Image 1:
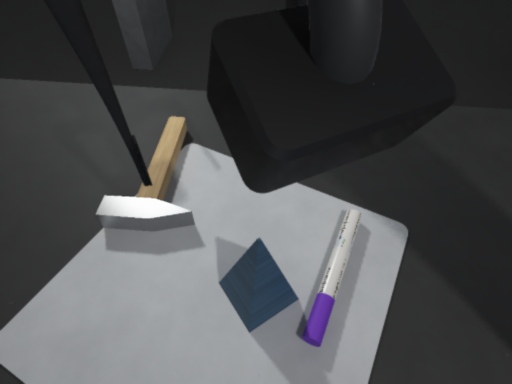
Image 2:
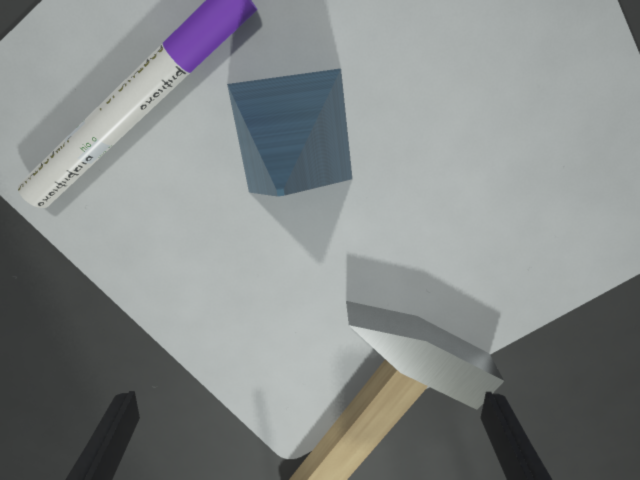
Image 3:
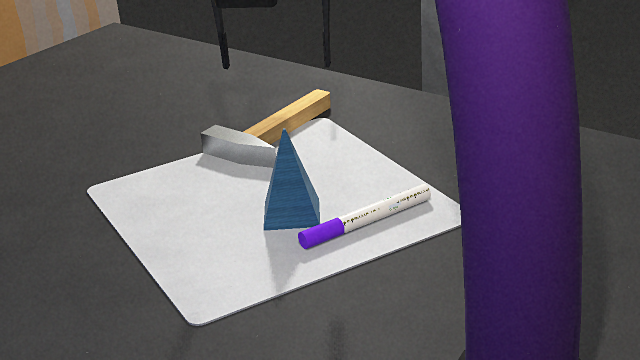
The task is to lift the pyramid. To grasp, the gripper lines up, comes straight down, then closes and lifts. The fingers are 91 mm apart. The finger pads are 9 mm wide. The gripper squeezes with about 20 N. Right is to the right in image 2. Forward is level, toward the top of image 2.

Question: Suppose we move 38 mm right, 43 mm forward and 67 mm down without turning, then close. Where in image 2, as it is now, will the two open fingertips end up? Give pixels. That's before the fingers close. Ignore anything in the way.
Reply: [291, 173] and [544, 176]

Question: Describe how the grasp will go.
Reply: A finger hits the pyramid on the way in.

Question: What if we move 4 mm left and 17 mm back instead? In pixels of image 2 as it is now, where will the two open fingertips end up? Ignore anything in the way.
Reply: [132, 452] and [458, 452]

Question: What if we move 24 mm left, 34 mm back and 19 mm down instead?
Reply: [99, 441] and [376, 441]

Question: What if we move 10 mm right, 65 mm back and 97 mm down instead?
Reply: [243, 363] and [421, 363]

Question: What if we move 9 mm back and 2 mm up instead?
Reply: [141, 434] and [479, 434]

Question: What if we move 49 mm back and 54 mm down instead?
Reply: [201, 399] and [422, 400]

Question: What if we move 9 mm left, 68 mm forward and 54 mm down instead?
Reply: [133, 106] and [427, 110]
